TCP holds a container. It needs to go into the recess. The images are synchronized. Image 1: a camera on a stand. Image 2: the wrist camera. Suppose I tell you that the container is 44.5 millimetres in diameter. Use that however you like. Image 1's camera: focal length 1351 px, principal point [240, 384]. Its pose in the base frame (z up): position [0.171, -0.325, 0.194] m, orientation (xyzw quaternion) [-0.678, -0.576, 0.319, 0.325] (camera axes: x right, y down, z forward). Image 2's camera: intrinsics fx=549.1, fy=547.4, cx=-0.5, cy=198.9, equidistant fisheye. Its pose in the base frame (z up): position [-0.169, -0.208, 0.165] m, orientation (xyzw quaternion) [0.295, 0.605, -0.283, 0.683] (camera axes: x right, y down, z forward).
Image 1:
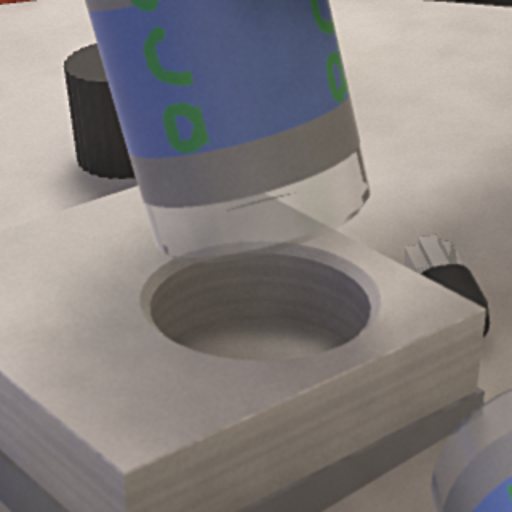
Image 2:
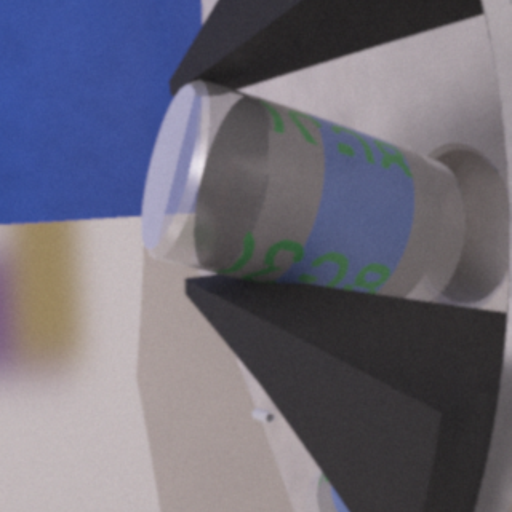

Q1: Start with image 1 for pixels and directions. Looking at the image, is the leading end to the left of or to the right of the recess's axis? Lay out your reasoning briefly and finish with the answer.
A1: Leading end at [264, 224], recess at [260, 296]
Gap along the axis ≈ 17.0 mm
Pushed straight in, it lands at [264, 298]
Its miss has a component of 3.7 px to the right
Scale that way ≈ 4.79 px/mm
Offset = 3.7 / 4.79 = 0.8 mm
So: Right
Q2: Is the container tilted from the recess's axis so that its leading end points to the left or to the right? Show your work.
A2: Leading end at [264, 224]
30 mm back along its center line: [227, 79]
If it were straight, that would be at [266, 82]
The difference has a component of 39.3 px to the left
At about 5.22 px/mm, that's 39.3 / 5.22 = 7.5 mm
Its rear end leans asin(7.5 / 30) = 14° that way, so its leading end points to the right
So: Right
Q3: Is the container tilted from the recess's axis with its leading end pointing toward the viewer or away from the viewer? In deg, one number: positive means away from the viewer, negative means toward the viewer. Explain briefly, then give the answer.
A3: If it were straight, the container would be seen about 64° from end-on
It's seen about 75° from end-on
Its rear end leans 75 - 64 = 11° away from the viewer, so its leading end points toward the viewer
So: -11
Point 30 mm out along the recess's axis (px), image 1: [261, 163]
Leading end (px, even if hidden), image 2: [417, 237]
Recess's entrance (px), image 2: [455, 227]
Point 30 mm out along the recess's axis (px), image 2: [385, 238]
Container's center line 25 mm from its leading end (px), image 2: [353, 218]
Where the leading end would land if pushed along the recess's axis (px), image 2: [455, 231]
